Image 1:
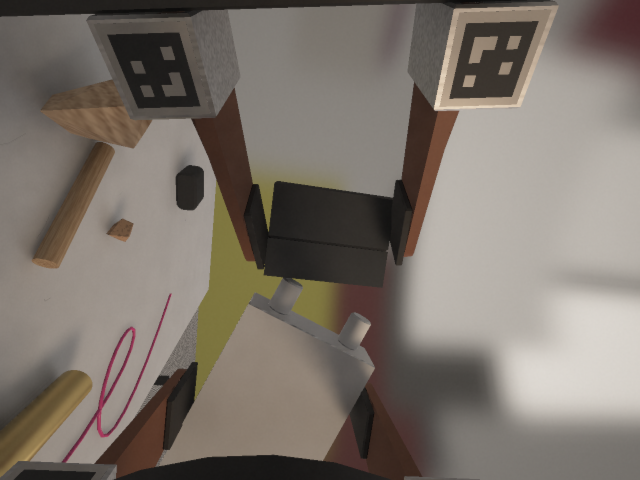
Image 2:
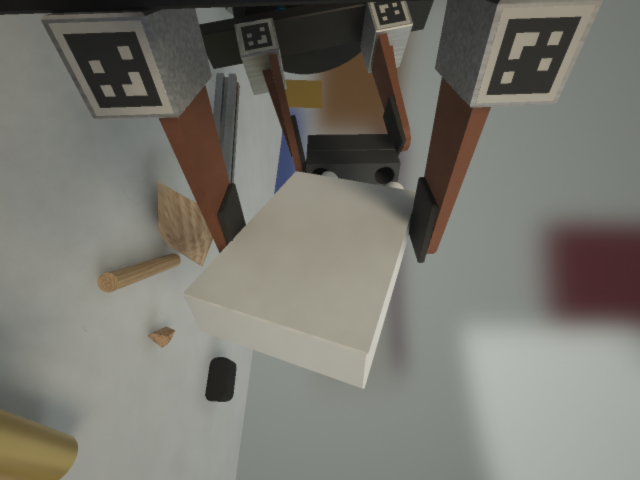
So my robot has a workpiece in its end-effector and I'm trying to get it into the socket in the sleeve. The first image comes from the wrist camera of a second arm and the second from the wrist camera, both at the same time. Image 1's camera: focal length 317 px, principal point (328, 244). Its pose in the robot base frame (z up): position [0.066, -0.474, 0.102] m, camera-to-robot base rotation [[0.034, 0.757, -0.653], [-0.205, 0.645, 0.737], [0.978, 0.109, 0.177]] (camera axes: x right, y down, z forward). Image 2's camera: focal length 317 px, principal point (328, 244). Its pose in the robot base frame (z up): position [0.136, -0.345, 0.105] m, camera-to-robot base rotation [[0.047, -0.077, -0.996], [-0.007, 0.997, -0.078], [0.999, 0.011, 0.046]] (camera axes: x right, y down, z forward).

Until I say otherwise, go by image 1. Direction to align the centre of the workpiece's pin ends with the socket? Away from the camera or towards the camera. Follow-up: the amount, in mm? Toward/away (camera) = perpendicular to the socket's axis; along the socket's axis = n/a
away, 0.2 mm
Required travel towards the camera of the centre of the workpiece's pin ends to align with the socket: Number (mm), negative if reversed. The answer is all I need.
-0.2
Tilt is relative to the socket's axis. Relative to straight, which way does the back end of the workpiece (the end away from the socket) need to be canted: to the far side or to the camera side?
Far side
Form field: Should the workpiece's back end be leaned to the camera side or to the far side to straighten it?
The back end should be leaned 4° to the far side.
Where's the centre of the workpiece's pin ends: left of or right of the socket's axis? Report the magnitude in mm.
right, 3.0 mm
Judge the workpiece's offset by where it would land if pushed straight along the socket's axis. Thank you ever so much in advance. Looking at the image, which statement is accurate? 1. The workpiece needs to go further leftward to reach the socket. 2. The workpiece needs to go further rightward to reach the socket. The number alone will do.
1
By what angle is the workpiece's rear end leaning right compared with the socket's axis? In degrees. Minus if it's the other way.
-21
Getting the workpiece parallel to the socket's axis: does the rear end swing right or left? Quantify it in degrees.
right, 21°
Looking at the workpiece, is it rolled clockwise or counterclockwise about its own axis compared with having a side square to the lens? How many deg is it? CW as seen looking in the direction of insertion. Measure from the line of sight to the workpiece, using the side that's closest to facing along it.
clockwise, 13°
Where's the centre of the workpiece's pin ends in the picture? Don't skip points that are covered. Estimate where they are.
(328, 299)
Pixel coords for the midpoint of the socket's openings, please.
(322, 277)
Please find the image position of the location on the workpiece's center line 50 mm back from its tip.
(259, 423)
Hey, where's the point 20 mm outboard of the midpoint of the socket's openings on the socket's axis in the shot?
(315, 333)
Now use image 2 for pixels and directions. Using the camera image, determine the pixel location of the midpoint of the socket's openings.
(352, 176)
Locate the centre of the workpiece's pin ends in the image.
(361, 184)
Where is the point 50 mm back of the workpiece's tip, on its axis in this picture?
(314, 265)
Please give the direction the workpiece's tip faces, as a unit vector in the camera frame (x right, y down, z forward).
[0.35, -0.62, 0.70]
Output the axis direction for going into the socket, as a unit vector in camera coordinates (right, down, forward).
[-0.02, -0.67, 0.74]
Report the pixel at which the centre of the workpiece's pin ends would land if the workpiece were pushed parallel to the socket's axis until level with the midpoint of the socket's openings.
(359, 175)
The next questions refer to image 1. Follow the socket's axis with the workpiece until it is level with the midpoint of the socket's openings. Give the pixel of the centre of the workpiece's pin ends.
(331, 279)
